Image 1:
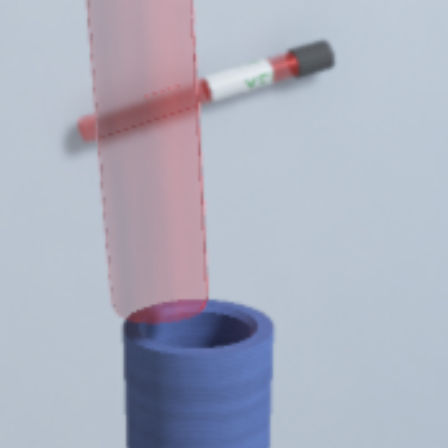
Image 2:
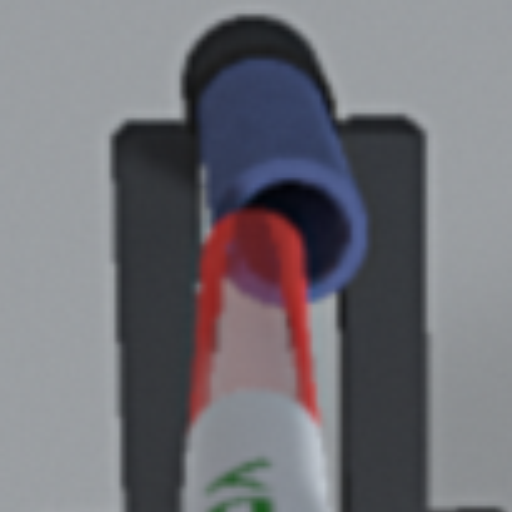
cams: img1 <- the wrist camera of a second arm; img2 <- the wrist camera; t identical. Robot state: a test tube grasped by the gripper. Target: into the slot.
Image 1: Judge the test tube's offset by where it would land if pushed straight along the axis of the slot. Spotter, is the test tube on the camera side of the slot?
Yes
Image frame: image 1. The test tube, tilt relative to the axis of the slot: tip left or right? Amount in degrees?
right, 3°
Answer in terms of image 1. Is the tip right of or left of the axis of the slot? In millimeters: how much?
left, 3.7 mm
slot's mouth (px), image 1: [198, 325]
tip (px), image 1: [160, 308]
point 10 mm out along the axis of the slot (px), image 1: [198, 228]
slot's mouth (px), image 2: [289, 234]
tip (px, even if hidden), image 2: [252, 255]
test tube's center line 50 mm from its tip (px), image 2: [254, 460]
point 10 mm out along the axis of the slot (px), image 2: [297, 266]
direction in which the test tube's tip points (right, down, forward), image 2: [0.00, -0.33, 0.94]
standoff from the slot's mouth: 2.3 mm
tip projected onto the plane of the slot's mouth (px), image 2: [251, 248]
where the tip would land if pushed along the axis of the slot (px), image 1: [160, 330]
